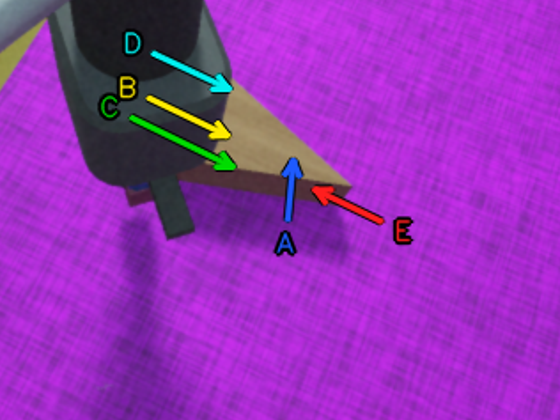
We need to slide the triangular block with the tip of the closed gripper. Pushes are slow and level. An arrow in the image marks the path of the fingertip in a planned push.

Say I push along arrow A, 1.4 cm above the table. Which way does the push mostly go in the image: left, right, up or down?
up

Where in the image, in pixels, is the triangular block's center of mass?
(242, 146)

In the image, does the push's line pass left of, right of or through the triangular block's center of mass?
Right of it

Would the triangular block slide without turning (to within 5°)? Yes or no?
No
